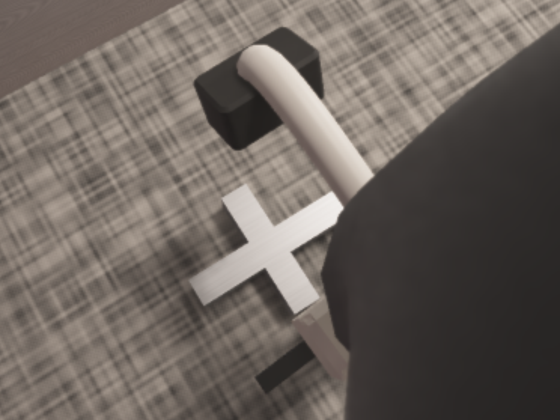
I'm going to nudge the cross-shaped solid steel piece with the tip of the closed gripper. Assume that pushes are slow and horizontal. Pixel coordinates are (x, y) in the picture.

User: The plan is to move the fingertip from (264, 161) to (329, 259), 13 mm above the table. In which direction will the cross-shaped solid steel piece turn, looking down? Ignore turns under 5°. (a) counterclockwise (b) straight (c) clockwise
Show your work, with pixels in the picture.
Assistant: In the picture, it goes mostly down.
The center of mass is at (268, 250).
The push's line passes right of the center of mass.
Pushing down, right of the center of mass, turns it clockwise.
Answer: c
